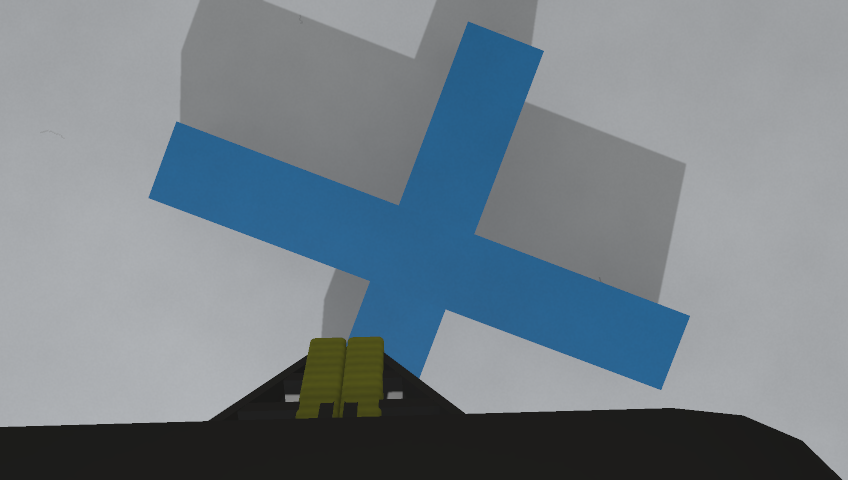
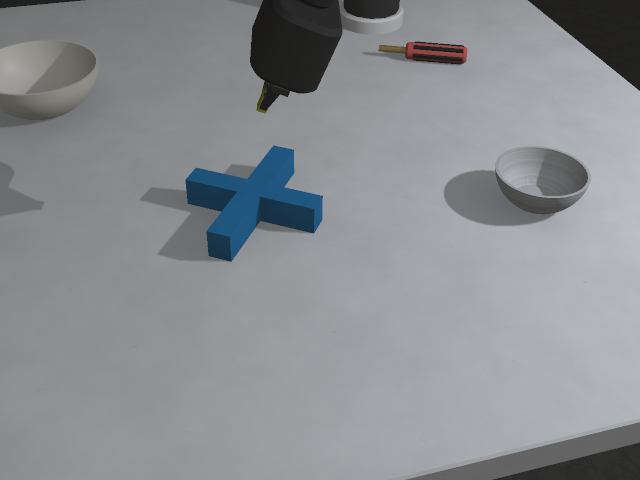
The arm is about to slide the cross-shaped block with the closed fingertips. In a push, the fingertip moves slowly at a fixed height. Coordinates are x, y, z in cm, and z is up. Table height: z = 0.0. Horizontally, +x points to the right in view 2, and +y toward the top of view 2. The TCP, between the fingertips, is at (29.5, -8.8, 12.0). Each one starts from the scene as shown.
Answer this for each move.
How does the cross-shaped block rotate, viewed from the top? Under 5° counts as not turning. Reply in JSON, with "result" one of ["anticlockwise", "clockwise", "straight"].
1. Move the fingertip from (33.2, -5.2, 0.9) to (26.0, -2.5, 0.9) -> {"result": "anticlockwise"}
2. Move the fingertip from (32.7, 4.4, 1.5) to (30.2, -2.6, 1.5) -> {"result": "straight"}
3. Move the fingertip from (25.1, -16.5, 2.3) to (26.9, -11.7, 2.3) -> {"result": "straight"}
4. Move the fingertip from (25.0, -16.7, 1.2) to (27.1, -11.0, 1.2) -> {"result": "straight"}
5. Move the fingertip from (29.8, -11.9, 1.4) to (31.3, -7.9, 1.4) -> {"result": "anticlockwise"}
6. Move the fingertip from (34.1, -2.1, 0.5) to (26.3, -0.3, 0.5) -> {"result": "anticlockwise"}
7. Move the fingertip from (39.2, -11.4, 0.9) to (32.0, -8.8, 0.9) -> {"result": "straight"}
